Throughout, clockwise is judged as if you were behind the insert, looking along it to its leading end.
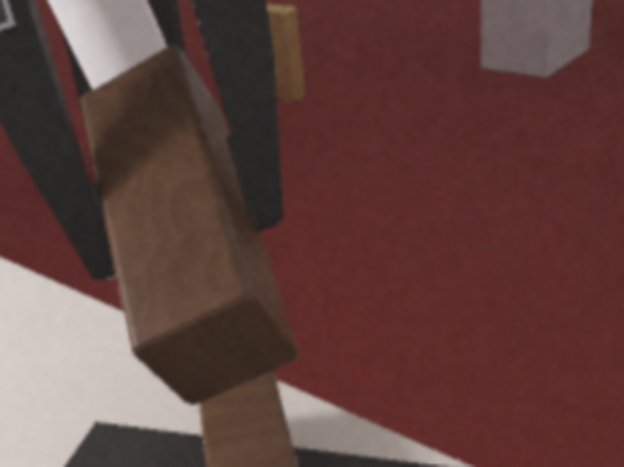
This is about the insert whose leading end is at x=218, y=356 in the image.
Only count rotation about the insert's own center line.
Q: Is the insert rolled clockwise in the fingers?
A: yes
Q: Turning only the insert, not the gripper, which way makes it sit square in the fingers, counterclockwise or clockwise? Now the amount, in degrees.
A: 14 degrees counterclockwise
